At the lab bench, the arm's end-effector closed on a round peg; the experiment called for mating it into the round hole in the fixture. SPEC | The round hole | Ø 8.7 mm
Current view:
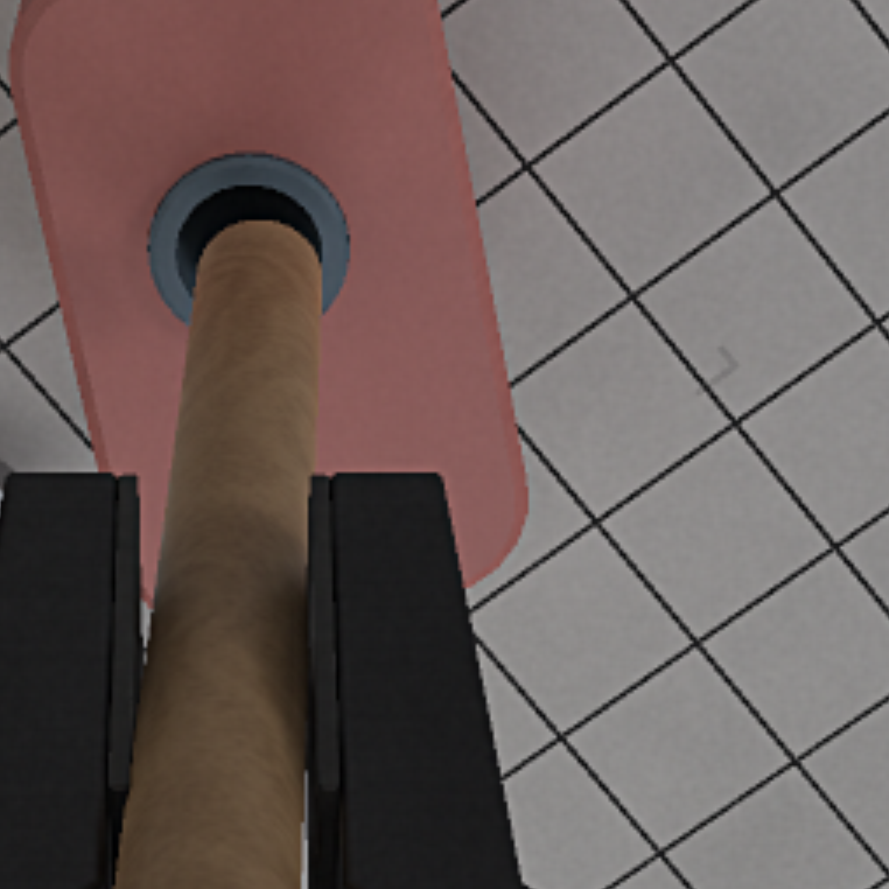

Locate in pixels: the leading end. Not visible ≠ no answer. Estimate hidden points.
[259, 278]

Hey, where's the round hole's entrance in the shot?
[249, 254]

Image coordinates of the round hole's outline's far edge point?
[250, 323]

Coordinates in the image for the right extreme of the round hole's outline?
[322, 252]

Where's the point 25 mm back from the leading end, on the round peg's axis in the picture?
[243, 464]

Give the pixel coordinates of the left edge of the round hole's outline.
[175, 256]

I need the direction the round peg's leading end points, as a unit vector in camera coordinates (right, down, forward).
[0.04, -0.32, 0.95]

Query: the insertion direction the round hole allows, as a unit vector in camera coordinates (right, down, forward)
[0.00, -0.30, 0.95]

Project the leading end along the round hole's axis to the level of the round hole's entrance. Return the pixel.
[258, 249]

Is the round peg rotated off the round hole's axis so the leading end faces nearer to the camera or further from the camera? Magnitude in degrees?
1.4° nearer

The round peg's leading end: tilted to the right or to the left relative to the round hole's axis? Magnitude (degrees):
2.5° right

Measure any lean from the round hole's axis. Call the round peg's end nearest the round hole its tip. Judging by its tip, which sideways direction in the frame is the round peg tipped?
Right
